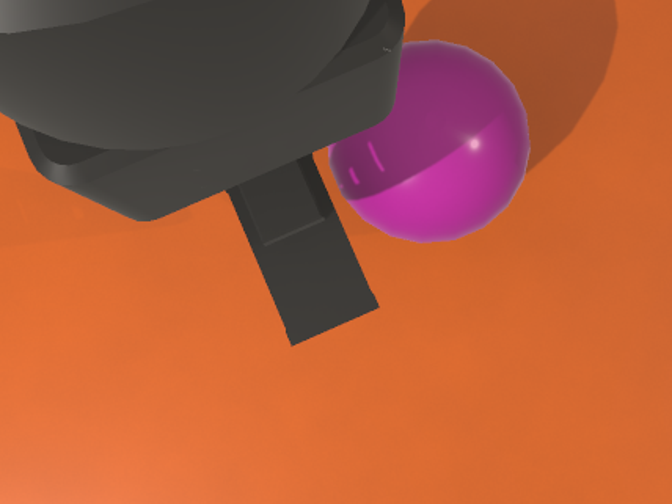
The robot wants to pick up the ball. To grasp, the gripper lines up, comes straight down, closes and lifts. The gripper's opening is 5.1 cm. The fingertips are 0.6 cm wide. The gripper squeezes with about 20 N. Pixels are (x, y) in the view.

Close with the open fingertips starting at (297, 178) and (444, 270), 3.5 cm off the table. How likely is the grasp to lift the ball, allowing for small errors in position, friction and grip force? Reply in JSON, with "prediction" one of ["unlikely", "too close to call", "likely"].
{"prediction": "unlikely"}
